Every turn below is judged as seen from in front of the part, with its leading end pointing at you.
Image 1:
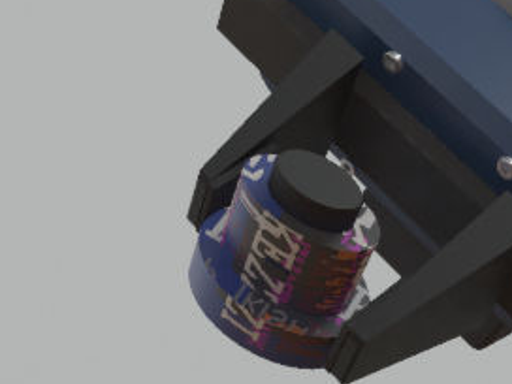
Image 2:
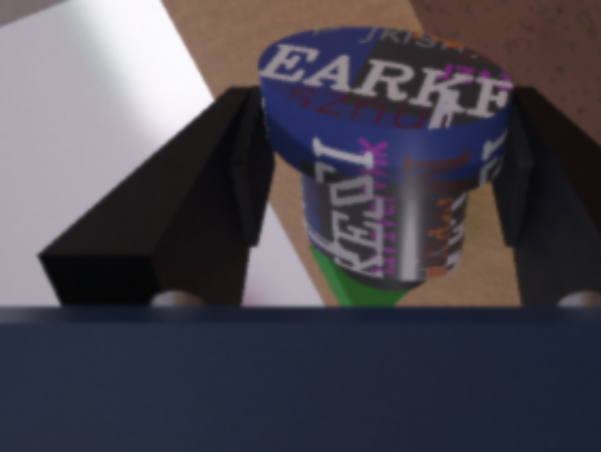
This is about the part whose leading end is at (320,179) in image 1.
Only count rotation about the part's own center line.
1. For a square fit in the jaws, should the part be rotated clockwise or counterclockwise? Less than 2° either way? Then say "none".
clockwise
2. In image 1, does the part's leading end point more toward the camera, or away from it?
toward
